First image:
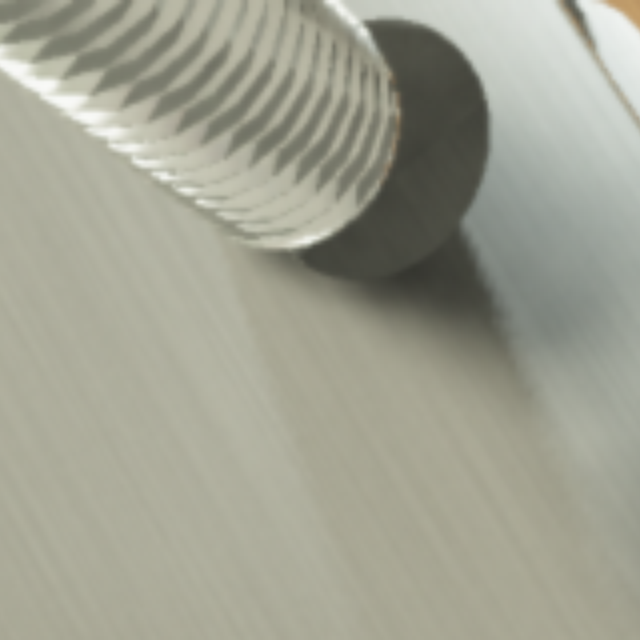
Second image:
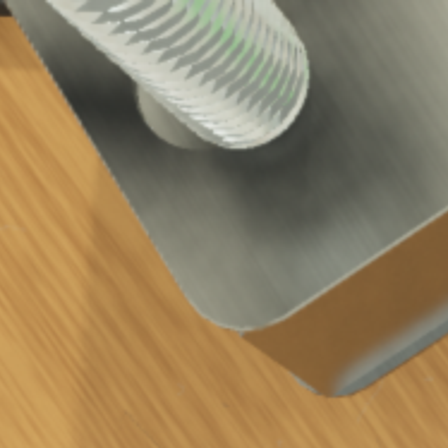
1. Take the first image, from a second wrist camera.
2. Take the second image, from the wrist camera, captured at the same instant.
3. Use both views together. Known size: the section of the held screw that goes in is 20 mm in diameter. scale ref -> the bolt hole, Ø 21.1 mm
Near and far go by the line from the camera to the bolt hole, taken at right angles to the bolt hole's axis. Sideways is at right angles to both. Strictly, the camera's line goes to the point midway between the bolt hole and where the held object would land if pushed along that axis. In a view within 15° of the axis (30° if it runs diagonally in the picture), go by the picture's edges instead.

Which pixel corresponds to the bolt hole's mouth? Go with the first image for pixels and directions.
(370, 149)
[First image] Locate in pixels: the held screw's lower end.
(291, 134)
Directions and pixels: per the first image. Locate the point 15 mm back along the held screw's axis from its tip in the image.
(216, 68)
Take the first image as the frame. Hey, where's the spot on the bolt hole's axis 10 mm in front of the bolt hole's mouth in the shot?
(317, 110)
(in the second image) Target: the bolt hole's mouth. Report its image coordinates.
(203, 76)
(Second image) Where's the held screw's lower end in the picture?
(243, 81)
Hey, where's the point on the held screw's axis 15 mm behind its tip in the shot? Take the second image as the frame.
(207, 42)
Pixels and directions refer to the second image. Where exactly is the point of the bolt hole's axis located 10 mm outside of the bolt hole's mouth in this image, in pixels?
(182, 49)
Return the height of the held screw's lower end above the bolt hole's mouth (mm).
1.6
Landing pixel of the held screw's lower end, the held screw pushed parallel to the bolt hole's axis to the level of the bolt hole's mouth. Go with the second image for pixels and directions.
(246, 85)
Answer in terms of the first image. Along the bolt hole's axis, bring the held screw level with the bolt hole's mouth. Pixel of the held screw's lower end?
(300, 140)
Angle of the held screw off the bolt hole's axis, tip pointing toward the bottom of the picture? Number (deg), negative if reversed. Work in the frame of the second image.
-1
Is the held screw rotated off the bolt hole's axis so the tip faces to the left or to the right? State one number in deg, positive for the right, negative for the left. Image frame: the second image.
3
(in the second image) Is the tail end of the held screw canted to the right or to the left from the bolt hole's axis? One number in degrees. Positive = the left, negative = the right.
3
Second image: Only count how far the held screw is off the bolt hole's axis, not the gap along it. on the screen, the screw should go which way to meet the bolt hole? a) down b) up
b
